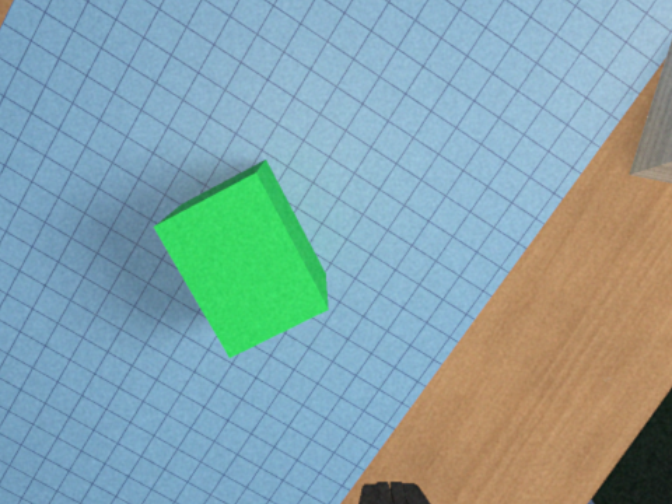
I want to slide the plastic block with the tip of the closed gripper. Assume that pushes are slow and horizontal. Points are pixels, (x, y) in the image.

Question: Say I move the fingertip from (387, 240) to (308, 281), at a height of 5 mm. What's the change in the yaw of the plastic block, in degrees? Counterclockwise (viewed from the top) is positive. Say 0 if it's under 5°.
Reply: -26

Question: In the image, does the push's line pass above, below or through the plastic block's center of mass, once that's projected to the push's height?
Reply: Below it

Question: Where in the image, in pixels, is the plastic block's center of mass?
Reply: (248, 252)

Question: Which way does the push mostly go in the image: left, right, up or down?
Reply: left
